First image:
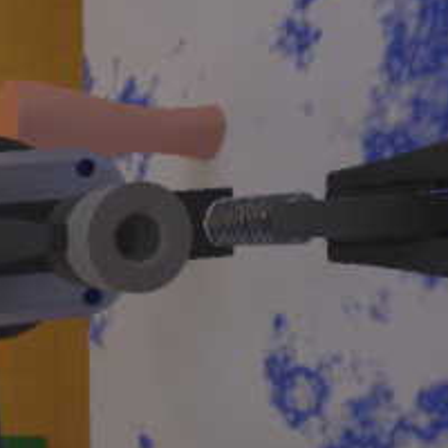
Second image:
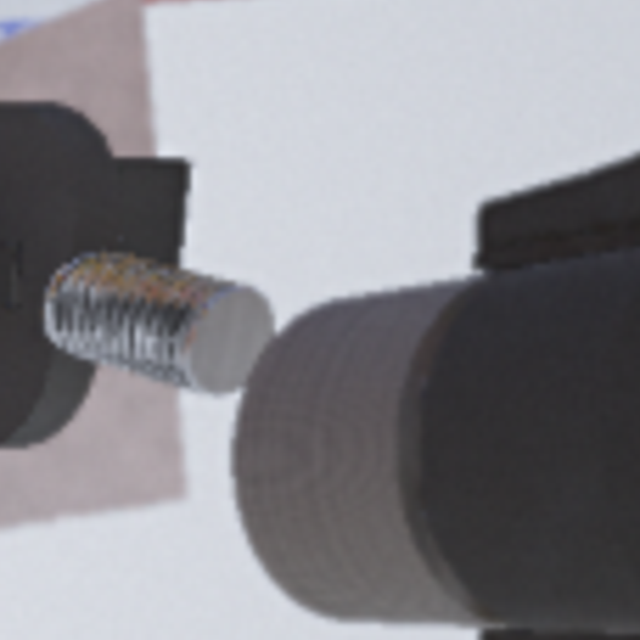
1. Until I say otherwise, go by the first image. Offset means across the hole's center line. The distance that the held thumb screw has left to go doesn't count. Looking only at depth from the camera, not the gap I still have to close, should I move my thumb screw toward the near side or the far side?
Toward the near side.
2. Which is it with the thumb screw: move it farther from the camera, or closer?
Move it closer to the camera, 8.4 mm.
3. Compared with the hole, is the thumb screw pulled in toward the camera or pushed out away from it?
Pushed out
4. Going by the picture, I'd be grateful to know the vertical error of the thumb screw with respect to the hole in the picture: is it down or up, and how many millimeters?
Up, 2.0 mm
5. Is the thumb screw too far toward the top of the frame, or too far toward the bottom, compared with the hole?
Too far toward the top
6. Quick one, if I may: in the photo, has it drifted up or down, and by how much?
Up, 2.0 mm
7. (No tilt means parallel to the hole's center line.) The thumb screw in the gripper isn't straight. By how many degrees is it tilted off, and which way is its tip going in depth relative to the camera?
19°, tip toward the camera
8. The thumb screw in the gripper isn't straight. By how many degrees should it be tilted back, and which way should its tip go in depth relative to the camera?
19°, tip away from the camera
